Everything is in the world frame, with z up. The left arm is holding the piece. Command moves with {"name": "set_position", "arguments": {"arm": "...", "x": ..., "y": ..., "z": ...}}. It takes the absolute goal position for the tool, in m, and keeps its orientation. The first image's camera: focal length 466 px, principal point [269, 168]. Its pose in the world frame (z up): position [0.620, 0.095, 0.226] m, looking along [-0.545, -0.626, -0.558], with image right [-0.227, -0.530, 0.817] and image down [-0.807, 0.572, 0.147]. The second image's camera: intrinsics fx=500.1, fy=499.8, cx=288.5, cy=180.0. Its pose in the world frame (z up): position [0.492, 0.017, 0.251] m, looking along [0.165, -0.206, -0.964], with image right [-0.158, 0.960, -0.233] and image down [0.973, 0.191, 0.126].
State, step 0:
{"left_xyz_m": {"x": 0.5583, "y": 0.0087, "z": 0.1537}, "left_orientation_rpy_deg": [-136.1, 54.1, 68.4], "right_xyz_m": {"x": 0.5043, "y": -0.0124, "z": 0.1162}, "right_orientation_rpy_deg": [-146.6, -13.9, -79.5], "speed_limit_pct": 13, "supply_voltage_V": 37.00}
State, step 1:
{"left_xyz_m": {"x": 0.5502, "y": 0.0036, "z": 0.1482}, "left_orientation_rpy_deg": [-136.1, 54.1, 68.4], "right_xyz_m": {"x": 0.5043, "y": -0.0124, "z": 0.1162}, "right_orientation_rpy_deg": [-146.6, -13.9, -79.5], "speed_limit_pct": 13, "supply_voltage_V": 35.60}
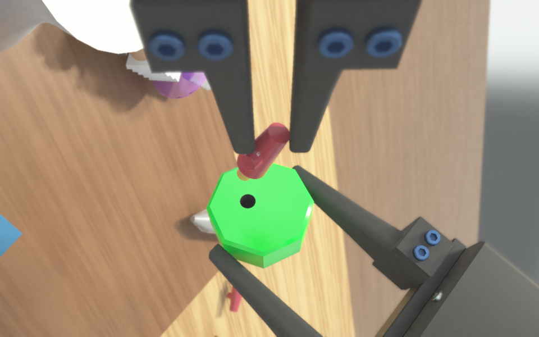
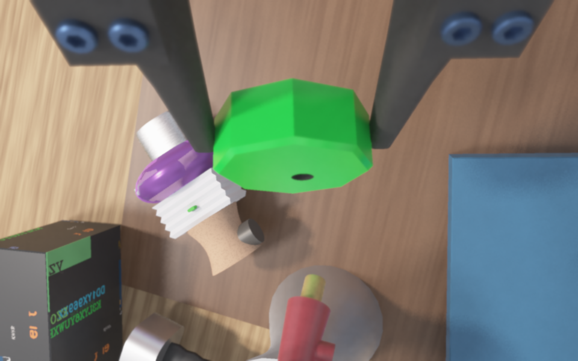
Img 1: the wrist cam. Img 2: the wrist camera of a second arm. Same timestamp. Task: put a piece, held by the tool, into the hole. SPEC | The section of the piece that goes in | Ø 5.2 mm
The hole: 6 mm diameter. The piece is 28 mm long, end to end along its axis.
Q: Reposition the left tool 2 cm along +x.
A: {"name": "set_position", "arguments": {"arm": "left", "x": 0.5702, "y": 0.0036, "z": 0.1482}}
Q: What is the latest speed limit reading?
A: 13%
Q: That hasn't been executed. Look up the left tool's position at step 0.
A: {"x": 0.5583, "y": 0.0087, "z": 0.1537}
